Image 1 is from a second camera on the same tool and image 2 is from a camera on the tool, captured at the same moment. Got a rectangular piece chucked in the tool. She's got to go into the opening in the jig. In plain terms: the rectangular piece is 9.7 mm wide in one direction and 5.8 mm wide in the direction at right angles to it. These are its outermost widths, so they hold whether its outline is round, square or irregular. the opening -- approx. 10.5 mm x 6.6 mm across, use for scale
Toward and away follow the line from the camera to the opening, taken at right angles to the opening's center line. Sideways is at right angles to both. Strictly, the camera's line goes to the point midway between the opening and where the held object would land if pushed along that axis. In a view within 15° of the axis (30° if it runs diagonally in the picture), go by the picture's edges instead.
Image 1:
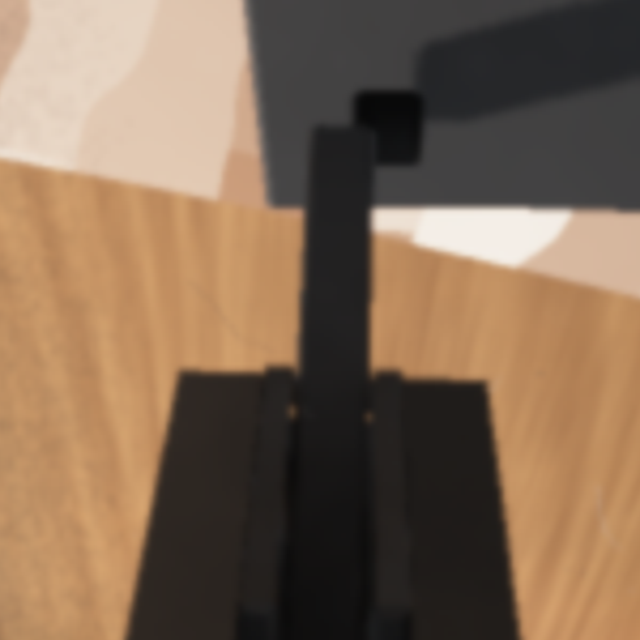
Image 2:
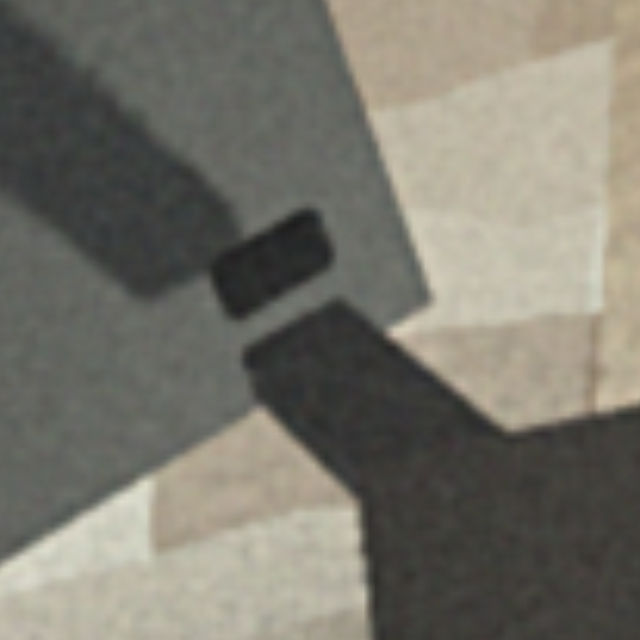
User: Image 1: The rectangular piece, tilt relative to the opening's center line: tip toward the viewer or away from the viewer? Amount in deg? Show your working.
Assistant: If it were straight, the rectangular piece would be seen about 48° from end-on
It's seen about 48° from end-on
Its tail end leans 48 - 48 = 0°
Answer: 0°
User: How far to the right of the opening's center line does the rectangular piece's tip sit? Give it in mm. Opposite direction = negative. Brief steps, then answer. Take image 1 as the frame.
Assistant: Tip at [340, 162], opening at [388, 129]
Gap along the axis ≈ 6.2 mm
Pushed straight in, it lands at [342, 112]
Its miss has a component of 45.9 px to the left
Scale that way ≈ 10.91 px/mm
Offset = 45.9 / 10.91 = 4.2 mm
Answer: -4.2
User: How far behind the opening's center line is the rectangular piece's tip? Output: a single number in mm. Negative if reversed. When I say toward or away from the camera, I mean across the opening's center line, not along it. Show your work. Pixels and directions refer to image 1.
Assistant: Image 1: tip at [340, 162], opening at [388, 129]
Image 2: tip at [301, 350], opening at [272, 264]
Let g be the gap along the axis, d the offset away from image 1's camera, and s the offset to the right in image 1
s ≈ -4.2 mm
In image 1 it looks 3.0 mm out along the axis: 0.72 g + 0.69 d + 0.01 s = 3.0
In image 2 it looks 3.6 mm across the axis (down is positive): -0.91 d - 0.42 s = 3.6
Solving: g = 6.2 mm, d = -2.0 mm
Answer: -2.0
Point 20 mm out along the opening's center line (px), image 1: [385, 300]
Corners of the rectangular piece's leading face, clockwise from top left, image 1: [308, 124], [375, 126], [371, 198], [307, 196]
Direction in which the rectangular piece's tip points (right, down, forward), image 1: [0.03, -0.89, 0.45]
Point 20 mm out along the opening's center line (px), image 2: [400, 375]
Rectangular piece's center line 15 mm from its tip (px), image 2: [401, 440]
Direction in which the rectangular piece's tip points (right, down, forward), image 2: [-0.41, -0.28, 0.87]
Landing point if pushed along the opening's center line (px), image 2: [265, 317]
